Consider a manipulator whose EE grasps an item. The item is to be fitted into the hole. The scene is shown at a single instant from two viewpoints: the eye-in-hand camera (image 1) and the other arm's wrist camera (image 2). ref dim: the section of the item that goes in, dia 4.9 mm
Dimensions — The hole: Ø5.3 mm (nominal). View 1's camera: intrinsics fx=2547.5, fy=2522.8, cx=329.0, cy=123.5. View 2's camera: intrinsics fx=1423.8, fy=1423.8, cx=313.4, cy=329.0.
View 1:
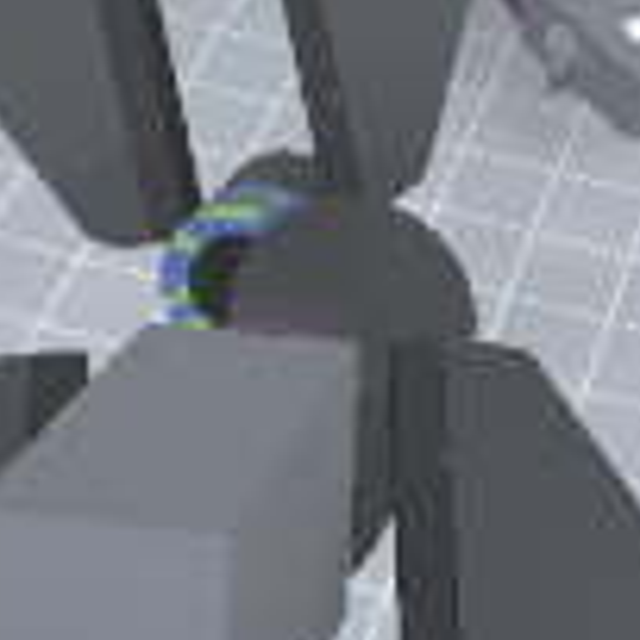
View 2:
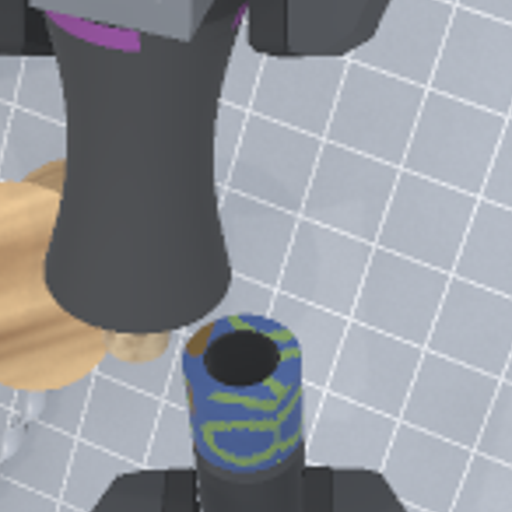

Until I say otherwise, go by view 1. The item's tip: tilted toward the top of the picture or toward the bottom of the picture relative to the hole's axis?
Up
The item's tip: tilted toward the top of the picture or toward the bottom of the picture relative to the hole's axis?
Up
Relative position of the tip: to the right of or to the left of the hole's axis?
Right
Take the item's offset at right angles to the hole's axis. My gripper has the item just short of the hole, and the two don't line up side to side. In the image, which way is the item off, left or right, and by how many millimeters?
Right, 7.9 mm
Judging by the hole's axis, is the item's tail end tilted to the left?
Yes
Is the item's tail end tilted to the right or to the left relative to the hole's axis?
Left
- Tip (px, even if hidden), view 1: [376, 280]
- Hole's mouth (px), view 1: [237, 281]
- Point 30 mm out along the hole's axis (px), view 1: [144, 405]
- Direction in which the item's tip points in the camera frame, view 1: [0.20, -0.21, 0.96]
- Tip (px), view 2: [136, 341]
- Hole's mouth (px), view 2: [241, 357]
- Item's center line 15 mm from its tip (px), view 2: [140, 181]
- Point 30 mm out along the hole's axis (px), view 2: [214, 19]
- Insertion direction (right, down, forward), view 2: [0.02, 0.68, 0.74]
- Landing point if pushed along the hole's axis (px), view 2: [137, 346]
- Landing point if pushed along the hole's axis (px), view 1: [377, 278]
